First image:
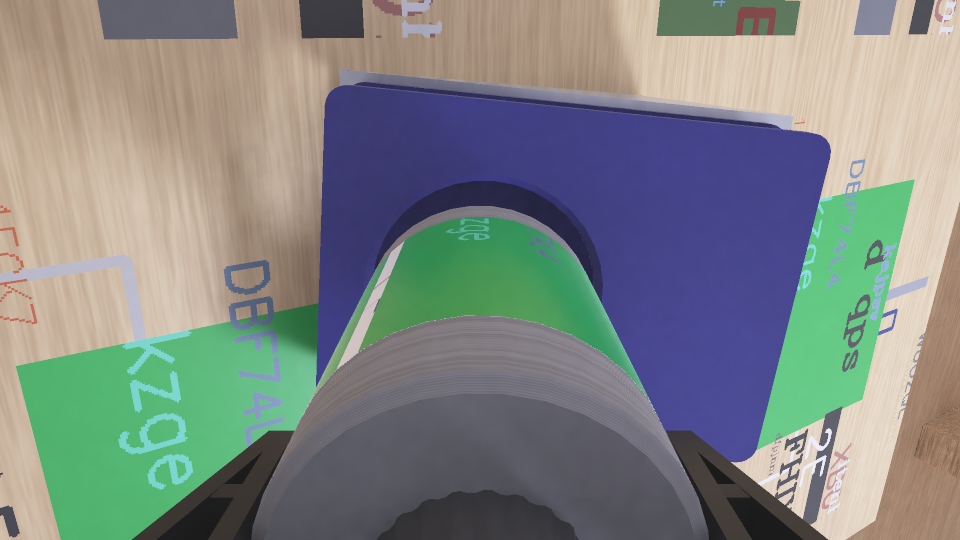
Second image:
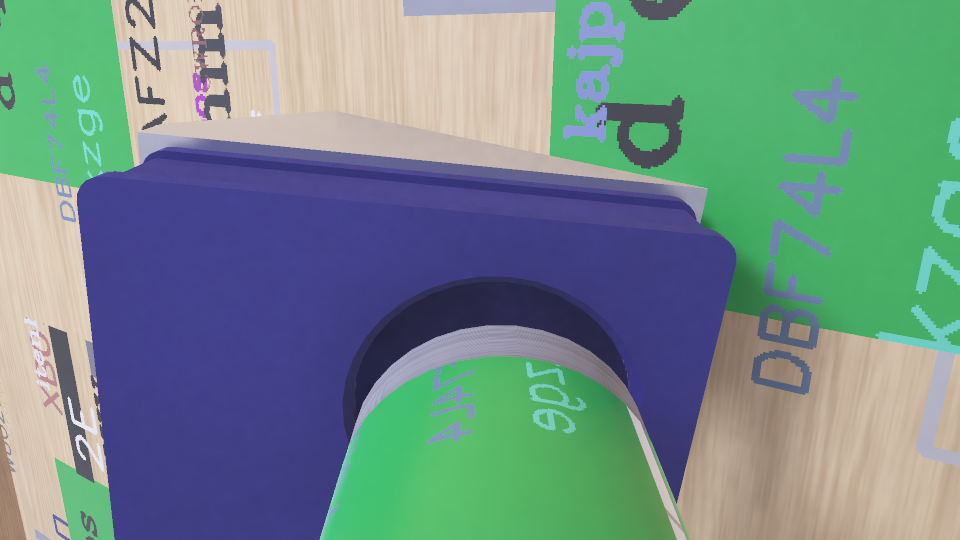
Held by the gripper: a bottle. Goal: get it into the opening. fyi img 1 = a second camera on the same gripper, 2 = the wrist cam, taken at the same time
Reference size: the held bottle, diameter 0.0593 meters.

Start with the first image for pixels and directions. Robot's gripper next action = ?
It's lined up and straight, so push it straight in.
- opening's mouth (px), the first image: [483, 293]
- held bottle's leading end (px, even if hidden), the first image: [479, 314]
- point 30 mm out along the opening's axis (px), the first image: [484, 334]
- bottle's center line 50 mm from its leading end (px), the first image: [480, 407]
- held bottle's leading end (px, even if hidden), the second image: [498, 451]
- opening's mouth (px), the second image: [492, 415]
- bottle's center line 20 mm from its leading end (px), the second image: [501, 519]
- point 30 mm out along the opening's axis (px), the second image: [495, 505]
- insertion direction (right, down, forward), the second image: [0.00, -0.35, 0.94]
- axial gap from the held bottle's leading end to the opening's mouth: 15 mm
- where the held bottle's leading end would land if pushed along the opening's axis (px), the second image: [496, 412]
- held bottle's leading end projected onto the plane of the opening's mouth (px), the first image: [479, 296]
